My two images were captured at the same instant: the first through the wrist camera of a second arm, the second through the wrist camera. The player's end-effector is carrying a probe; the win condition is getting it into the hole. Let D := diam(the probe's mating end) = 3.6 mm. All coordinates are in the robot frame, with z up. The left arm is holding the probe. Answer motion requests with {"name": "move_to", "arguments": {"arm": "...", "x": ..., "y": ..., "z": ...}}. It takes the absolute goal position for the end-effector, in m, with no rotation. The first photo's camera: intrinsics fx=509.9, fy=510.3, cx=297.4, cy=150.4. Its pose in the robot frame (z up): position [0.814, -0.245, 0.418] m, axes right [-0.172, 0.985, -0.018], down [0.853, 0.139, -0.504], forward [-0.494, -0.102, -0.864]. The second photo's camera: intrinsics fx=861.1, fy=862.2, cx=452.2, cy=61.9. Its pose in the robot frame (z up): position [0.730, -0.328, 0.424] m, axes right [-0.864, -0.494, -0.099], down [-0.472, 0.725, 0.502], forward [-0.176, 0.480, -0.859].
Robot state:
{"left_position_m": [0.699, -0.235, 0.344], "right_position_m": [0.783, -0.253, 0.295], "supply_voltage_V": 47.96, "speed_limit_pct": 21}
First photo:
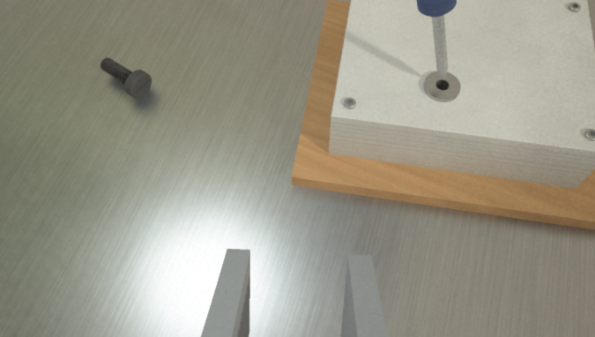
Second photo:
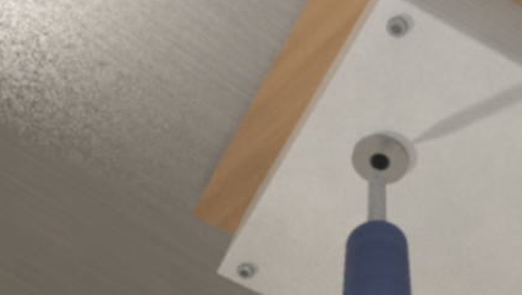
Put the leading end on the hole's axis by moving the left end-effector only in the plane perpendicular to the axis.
{"name": "move_to", "arguments": {"arm": "left", "x": 0.699, "y": -0.235, "z": 0.344}}
